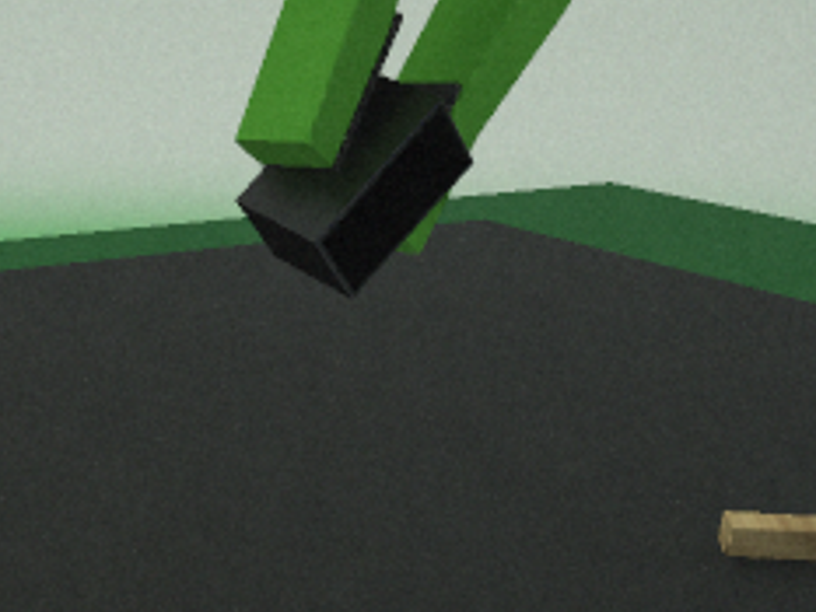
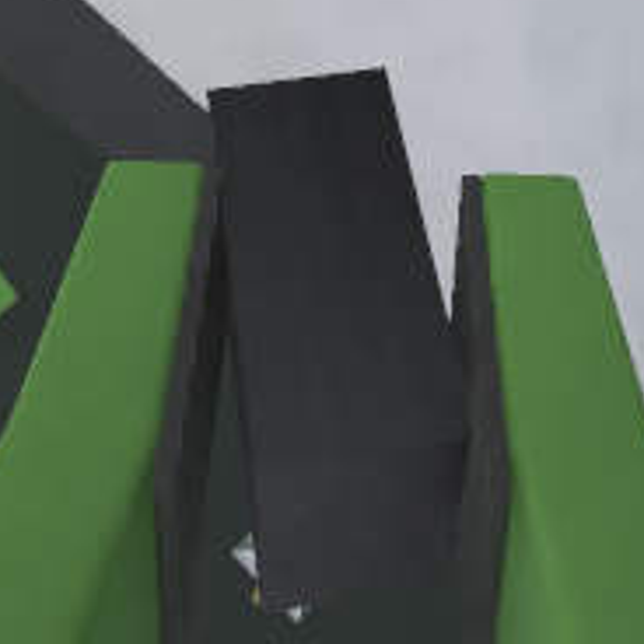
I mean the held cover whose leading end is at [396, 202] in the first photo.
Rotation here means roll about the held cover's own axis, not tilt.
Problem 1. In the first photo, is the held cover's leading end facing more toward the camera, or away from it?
Toward
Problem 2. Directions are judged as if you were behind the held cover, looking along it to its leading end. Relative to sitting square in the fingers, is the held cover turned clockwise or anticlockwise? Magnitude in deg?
12° anticlockwise
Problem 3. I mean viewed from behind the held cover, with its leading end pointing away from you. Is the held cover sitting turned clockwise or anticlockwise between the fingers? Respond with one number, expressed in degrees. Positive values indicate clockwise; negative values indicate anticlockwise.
-12
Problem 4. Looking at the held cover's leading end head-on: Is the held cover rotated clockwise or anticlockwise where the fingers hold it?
Clockwise
